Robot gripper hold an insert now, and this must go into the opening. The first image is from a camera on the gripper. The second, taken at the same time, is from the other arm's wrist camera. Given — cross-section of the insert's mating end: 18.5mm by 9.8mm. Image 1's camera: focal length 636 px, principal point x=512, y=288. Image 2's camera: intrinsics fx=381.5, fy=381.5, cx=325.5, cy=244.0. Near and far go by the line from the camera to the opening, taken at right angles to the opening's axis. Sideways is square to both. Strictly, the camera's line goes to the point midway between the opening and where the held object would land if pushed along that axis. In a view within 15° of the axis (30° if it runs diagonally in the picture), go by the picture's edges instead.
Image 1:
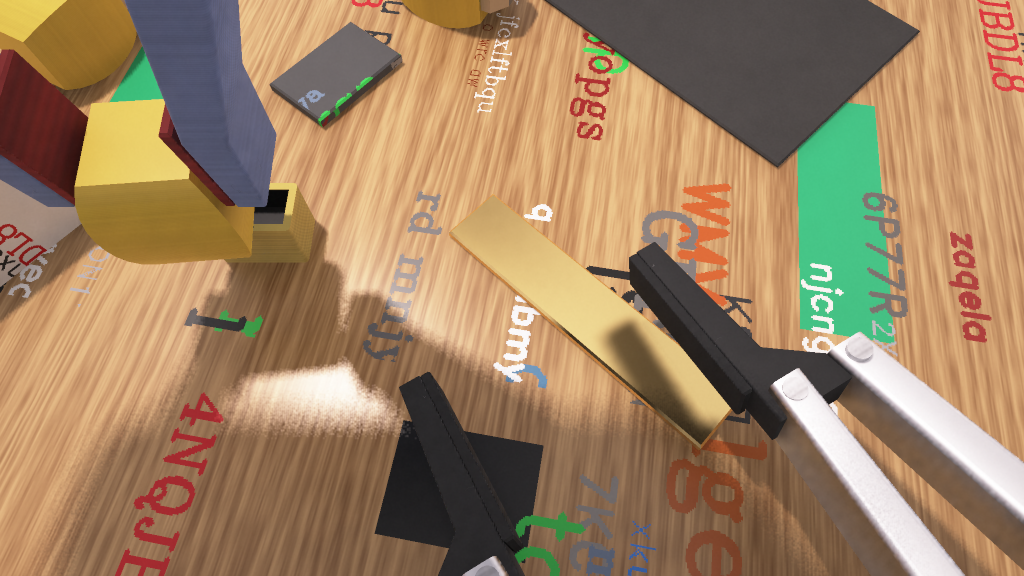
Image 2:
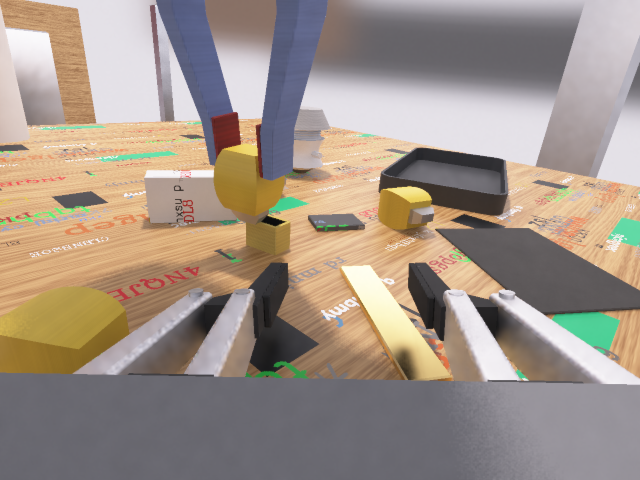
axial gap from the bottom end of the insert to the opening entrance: 1.5 mm
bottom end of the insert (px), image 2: x=250, y=220
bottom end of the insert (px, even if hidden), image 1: x=221, y=241
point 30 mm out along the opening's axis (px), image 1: x=195, y=129
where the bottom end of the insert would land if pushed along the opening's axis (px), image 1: x=224, y=244
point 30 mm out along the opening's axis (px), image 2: x=269, y=169
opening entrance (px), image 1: x=248, y=206
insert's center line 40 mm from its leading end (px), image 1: x=139, y=140
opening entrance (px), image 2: x=268, y=219
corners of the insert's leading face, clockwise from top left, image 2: x=238, y=219, x=245, y=216, x=261, y=221, x=255, y=224
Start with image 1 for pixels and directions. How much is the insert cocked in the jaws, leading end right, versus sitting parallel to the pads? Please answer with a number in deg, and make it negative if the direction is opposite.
-2
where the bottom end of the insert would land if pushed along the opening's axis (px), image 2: x=250, y=223
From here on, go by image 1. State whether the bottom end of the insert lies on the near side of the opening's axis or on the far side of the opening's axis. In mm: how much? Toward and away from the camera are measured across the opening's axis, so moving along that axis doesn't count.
near side, 6.0 mm
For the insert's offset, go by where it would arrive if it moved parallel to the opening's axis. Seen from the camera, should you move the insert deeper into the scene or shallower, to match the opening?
Deeper
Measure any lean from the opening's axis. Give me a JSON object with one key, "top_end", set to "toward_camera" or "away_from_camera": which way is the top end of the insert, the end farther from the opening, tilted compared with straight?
{"top_end": "toward_camera"}
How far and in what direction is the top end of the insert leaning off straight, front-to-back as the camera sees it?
2° toward the camera
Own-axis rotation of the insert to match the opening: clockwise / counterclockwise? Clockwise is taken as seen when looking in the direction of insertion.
clockwise
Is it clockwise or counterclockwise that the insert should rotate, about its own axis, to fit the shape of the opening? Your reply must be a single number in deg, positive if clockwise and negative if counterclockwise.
6
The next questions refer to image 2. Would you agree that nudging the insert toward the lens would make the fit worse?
Yes
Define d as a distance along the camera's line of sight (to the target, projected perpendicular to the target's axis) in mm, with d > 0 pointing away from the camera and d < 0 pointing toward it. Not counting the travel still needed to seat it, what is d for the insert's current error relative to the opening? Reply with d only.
-5.7
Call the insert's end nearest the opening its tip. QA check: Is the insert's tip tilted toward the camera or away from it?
The tip is tilted 2° away from the camera.
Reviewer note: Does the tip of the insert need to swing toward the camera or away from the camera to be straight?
The tip needs to swing 2° toward the camera.
